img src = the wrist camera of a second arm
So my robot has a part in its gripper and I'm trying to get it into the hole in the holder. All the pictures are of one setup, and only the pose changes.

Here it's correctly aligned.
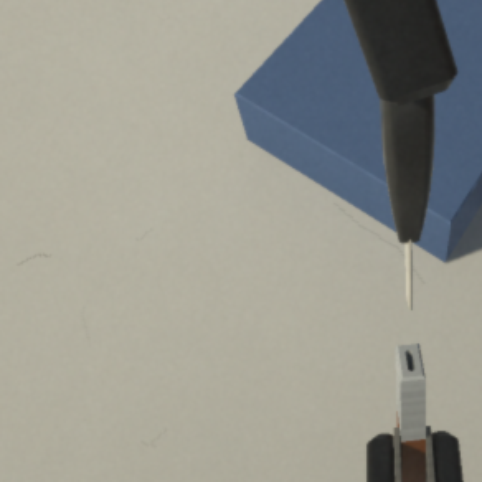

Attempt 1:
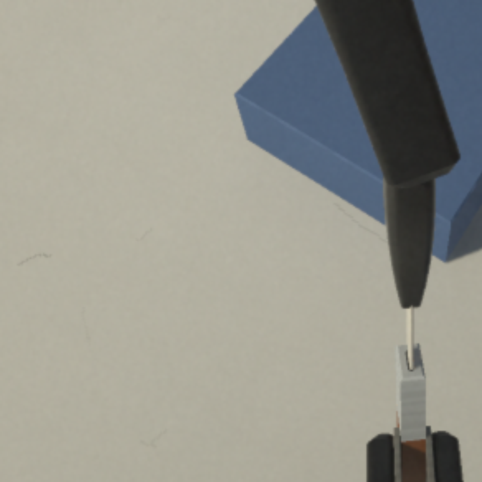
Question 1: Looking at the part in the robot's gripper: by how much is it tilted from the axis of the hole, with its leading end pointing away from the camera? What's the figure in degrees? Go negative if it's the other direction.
1
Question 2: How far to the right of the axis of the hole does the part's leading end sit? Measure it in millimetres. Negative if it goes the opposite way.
0.1
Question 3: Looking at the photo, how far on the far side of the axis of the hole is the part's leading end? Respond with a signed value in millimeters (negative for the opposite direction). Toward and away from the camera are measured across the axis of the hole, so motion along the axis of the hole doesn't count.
-0.2
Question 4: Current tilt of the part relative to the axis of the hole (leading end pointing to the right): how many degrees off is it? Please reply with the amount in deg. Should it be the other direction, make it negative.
0
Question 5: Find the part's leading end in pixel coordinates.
(410,360)
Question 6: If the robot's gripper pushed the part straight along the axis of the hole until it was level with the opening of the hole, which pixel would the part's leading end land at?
(410,361)

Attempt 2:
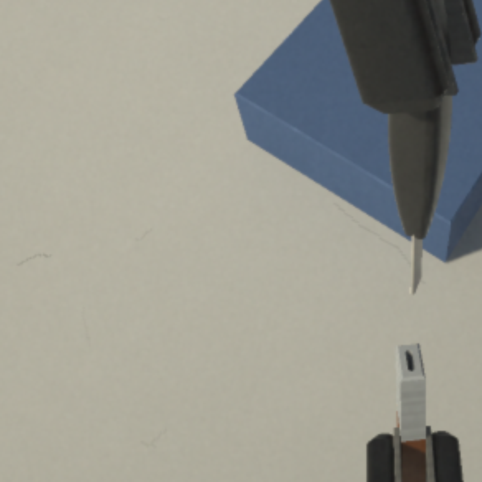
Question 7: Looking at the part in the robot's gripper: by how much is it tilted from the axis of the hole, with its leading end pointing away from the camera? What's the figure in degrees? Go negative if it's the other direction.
10
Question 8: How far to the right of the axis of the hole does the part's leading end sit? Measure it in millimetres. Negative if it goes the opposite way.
1.0
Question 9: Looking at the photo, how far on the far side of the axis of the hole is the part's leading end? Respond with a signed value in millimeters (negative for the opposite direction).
0.2
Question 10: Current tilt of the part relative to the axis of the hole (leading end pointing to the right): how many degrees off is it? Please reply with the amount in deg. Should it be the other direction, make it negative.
-1
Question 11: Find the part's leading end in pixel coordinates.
(416,285)
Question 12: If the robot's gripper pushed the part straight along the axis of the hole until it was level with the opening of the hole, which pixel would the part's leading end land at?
(416,359)

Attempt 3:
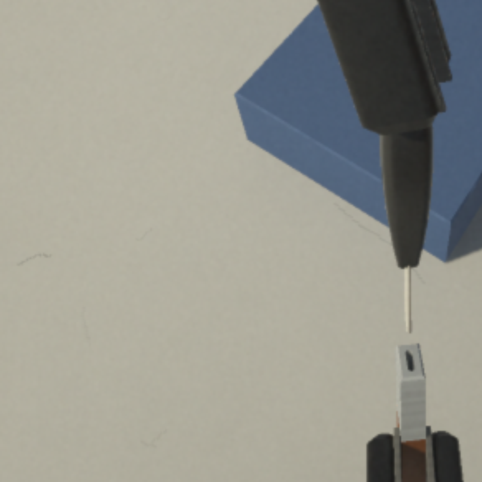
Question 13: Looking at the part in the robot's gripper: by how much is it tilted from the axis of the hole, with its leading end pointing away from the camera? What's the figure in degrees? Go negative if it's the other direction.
0
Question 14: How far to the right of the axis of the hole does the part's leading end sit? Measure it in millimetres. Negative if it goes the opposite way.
-0.2
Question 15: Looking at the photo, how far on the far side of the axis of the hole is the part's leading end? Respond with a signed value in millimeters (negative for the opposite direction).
0.0
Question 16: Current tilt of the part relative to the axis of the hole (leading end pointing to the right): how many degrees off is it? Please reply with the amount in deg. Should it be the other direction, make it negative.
0
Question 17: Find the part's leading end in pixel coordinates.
(408,324)
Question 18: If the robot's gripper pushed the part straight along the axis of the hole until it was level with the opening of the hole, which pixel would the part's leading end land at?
(408,360)

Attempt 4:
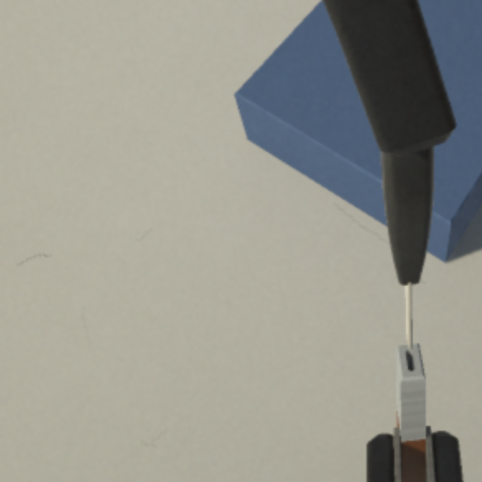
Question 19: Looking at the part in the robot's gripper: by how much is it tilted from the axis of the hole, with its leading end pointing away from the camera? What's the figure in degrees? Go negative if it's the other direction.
0
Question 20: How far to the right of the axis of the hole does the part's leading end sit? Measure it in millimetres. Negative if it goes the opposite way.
-0.1
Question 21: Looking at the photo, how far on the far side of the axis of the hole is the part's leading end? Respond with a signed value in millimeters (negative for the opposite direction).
-1.0
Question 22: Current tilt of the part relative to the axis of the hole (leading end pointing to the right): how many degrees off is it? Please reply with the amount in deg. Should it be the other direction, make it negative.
0
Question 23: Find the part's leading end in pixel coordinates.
(409,340)
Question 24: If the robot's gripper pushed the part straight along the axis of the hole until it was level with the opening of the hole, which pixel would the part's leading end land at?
(409,365)

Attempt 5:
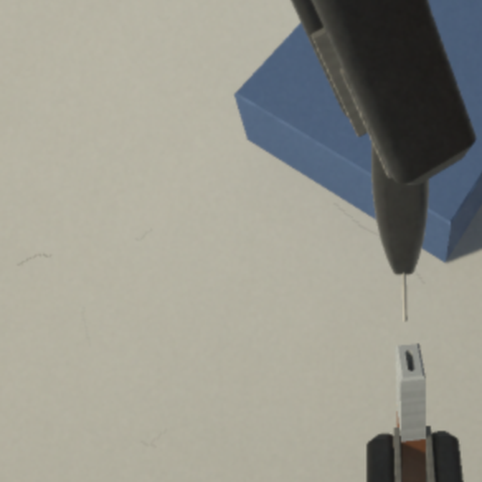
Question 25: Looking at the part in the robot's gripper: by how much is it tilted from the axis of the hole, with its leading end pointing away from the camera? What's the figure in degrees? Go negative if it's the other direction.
16
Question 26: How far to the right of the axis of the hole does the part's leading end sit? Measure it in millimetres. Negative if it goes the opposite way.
-0.6
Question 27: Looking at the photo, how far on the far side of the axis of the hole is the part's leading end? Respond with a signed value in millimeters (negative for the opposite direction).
-0.9
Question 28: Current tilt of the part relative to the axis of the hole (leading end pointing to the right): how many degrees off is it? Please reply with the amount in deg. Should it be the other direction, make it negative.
1
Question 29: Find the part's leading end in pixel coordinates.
(405,311)
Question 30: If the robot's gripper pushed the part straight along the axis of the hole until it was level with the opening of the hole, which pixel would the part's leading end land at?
(405,364)
